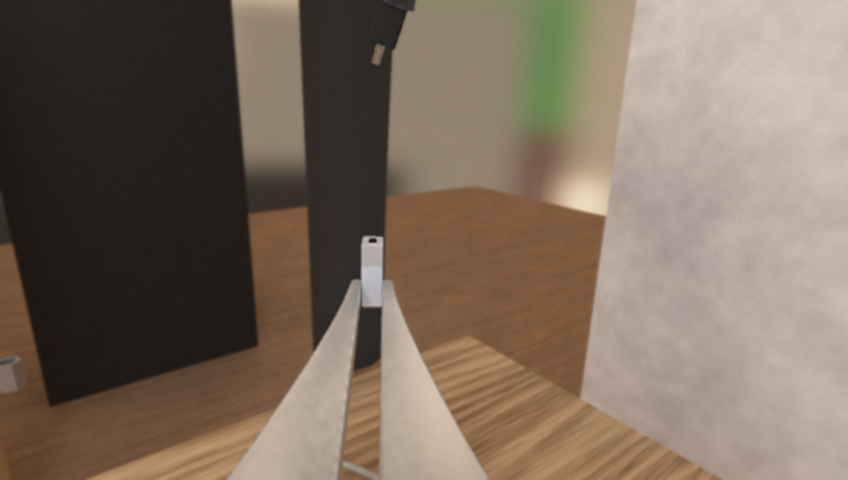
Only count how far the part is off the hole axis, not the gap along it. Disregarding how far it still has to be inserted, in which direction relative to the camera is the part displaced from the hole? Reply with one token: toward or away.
toward

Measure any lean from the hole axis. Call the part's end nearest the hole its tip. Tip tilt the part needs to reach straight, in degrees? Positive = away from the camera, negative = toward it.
-18°

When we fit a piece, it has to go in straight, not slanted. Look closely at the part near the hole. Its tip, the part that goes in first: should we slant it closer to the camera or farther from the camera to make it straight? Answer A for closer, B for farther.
A

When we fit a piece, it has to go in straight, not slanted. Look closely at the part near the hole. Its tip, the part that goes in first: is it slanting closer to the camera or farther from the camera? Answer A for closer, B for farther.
B

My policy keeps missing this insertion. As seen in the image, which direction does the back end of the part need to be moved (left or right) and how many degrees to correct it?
Left, 17 degrees

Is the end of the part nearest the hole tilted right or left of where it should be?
left
